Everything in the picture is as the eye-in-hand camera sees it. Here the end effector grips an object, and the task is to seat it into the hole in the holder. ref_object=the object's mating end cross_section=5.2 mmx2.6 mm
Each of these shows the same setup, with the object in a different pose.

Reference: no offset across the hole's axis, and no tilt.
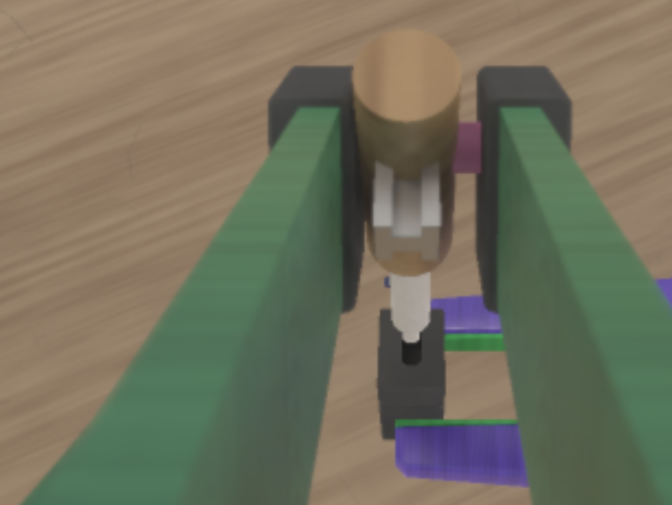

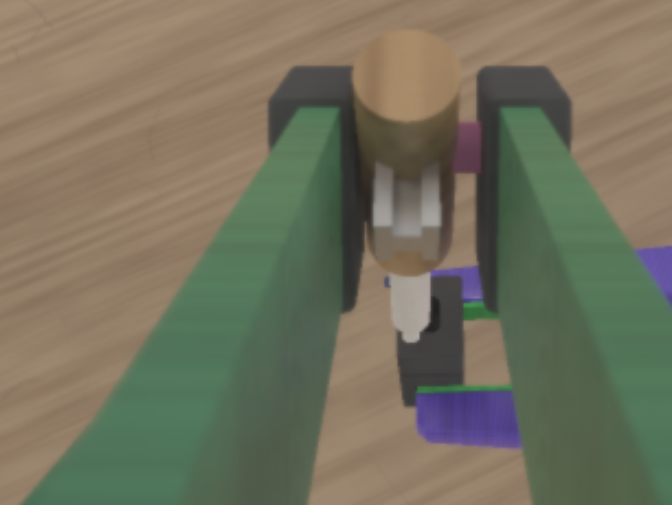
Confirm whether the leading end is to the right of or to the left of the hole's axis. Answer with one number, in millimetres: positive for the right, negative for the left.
-3.1
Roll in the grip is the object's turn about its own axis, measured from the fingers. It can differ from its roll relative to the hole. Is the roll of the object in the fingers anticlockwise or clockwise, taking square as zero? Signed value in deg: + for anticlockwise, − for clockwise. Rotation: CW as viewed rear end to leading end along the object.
0
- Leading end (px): [411, 326]
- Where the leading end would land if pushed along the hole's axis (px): [412, 338]

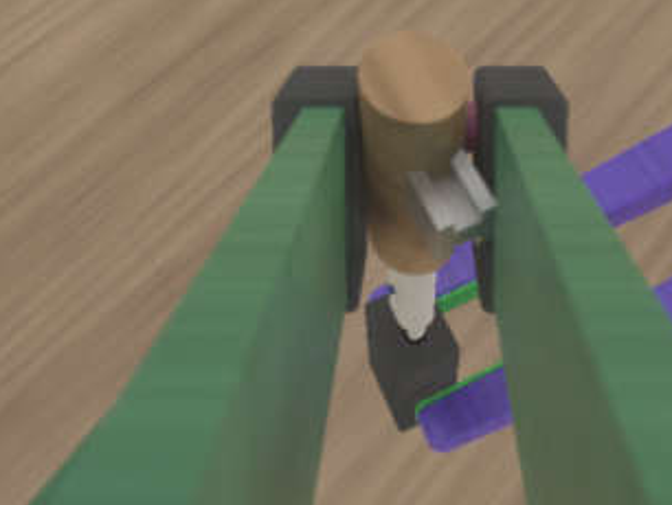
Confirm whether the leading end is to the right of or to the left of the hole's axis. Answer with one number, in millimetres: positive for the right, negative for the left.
0.0
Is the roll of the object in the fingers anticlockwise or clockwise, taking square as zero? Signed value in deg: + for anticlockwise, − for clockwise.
+26
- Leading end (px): [411, 323]
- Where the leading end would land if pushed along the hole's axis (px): [411, 326]

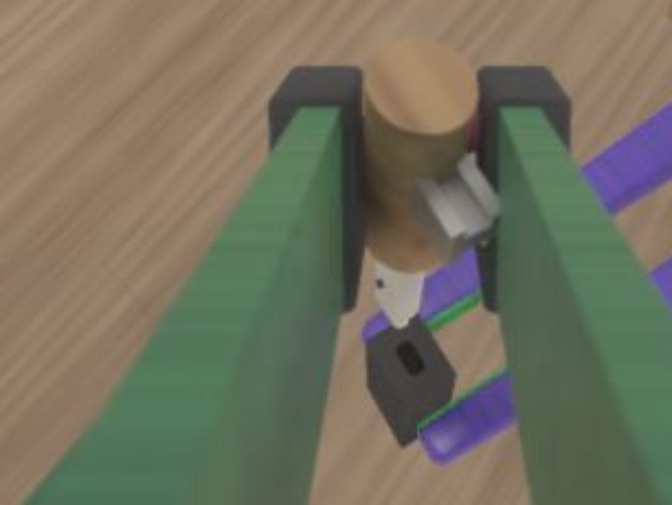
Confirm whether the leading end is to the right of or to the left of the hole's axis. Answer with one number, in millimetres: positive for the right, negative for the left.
-2.8
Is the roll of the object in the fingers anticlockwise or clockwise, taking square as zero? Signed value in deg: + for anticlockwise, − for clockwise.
+30
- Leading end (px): [395, 312]
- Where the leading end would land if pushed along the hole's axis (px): [394, 351]

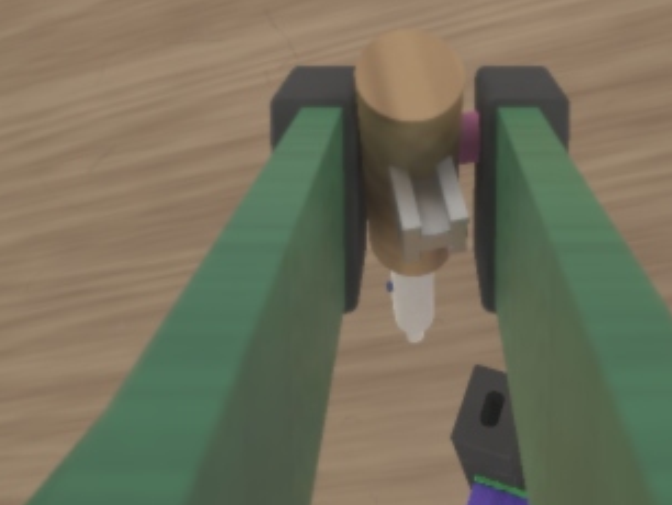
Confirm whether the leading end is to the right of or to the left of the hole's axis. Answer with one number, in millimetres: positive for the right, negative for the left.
-7.6
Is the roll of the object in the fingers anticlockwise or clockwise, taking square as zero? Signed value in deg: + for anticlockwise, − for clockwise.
+12
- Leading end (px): [413, 326]
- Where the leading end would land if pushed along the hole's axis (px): [438, 392]

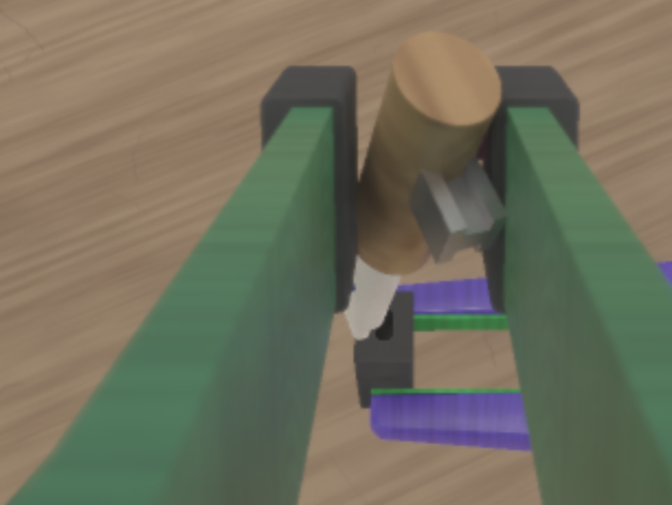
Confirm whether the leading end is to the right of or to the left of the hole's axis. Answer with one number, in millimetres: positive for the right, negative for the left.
-4.5
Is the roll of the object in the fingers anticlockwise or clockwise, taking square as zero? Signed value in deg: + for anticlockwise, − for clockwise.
+24
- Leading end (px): [356, 323]
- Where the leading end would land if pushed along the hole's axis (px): [364, 385]

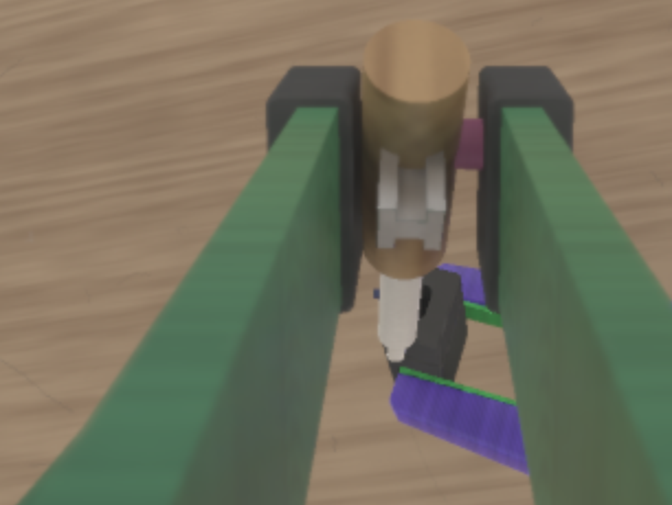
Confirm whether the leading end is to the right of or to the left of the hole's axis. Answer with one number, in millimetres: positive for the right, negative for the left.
-5.3
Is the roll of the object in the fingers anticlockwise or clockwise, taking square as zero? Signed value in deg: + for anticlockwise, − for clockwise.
0
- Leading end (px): [395, 345]
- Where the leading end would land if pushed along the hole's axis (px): [402, 367]

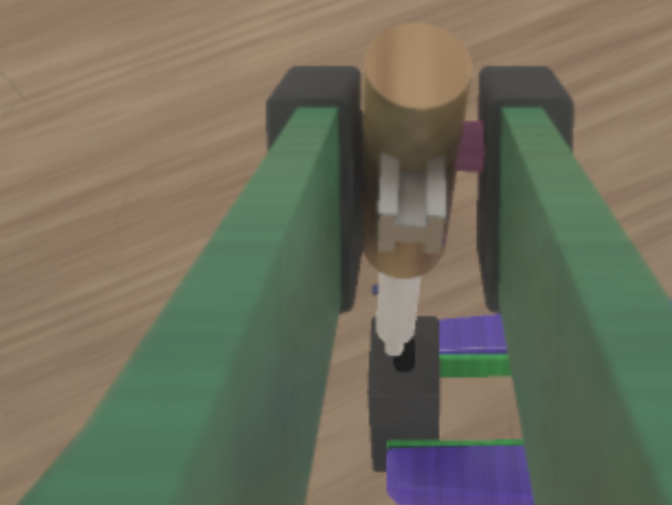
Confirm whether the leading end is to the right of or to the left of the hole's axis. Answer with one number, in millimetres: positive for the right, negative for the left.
-1.5
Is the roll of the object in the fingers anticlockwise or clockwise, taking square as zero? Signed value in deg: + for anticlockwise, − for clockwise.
0
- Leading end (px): [394, 339]
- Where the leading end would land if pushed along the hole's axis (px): [394, 347]
